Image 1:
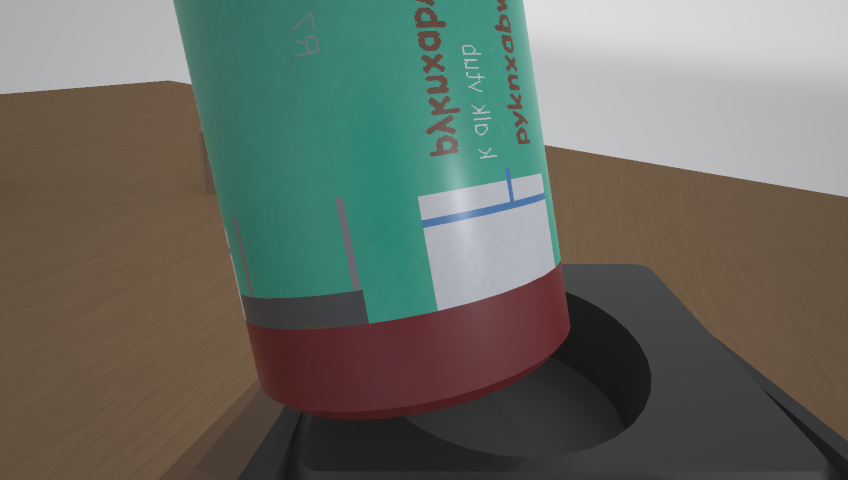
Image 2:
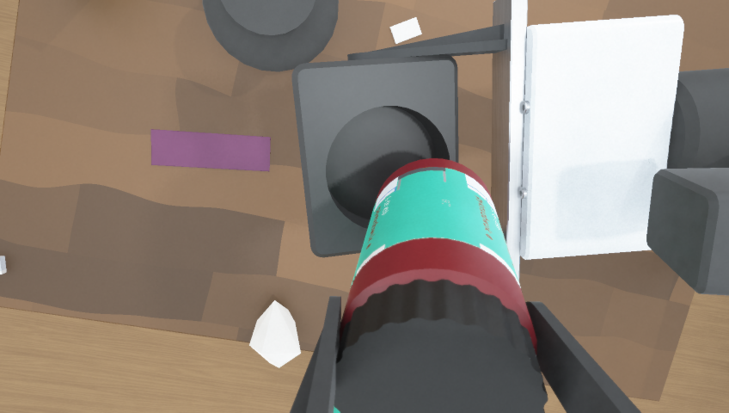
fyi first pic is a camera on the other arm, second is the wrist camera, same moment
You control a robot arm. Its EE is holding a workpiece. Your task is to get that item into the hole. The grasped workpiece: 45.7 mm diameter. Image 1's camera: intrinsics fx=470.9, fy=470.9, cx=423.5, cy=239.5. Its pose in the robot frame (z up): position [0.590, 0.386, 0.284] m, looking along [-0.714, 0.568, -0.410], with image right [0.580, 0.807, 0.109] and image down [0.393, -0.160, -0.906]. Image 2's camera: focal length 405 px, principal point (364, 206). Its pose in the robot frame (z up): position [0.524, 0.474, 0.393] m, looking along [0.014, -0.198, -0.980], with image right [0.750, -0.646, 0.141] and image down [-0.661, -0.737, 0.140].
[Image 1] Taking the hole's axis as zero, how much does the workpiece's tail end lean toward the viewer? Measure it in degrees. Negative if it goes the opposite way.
-17
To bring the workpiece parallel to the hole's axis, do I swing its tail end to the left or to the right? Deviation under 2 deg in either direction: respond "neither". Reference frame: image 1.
Right
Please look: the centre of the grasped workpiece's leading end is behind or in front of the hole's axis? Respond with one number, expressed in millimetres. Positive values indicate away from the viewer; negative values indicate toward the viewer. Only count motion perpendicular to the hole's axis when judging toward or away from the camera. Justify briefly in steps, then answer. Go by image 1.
Image 1: leading end at (417, 349), hole at (503, 343)
Image 2: leading end at (432, 211), hole at (389, 171)
Let g be the gap along the axis, d the offset away from image 1's camera, and s the offset to the right in image 1
s ≈ -14.4 mm
In image 1 it looks -2.3 mm out along the axis: 0.8 g + 0.59 d + 0.06 s = -2.3
In image 2 it looks 23.4 mm out along the axis: 0.27 g - 0.78 d - 0.56 s = 23.4
Solving: g = 10.1 mm, d = -16.2 mm
=> -16.2
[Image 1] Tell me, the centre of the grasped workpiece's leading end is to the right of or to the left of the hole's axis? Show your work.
Leading end at (417, 349), hole at (503, 343)
Gap along the axis ≈ 10.0 mm
Pushed straight in, it lands at (417, 399)
Its miss has a component of 82.5 px to the left
Scale that way ≈ 5.72 px/mm
Offset = 82.5 / 5.72 = 14.4 mm
=> Left
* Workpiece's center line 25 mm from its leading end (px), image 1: (387, 186)
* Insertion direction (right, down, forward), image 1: [0.00, 0.91, 0.42]
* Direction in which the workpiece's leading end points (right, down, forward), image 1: [0.17, 0.98, 0.11]
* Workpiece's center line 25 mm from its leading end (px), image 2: (433, 243)
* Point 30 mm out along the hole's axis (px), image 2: (408, 185)
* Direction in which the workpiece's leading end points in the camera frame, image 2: [0.15, -0.43, 0.89]
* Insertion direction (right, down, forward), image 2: [-0.15, -0.25, 0.96]
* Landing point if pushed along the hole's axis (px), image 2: (425, 205)
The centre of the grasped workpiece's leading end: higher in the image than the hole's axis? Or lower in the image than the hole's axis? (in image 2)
Lower
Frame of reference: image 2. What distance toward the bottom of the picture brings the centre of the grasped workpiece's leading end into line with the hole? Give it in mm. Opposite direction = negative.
-15.0
